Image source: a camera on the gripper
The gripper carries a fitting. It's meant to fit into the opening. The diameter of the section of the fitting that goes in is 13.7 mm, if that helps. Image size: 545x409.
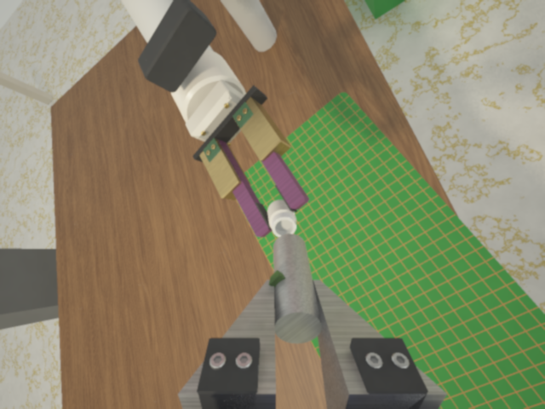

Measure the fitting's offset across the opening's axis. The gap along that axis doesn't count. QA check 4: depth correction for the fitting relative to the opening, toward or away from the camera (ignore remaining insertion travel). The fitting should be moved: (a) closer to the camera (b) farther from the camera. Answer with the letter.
b
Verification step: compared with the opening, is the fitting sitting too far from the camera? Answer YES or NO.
NO
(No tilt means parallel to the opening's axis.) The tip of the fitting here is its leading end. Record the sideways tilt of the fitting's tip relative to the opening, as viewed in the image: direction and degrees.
Right, 5°
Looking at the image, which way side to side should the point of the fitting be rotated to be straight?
Left
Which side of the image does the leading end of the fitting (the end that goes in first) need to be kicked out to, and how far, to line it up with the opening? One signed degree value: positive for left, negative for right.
5°
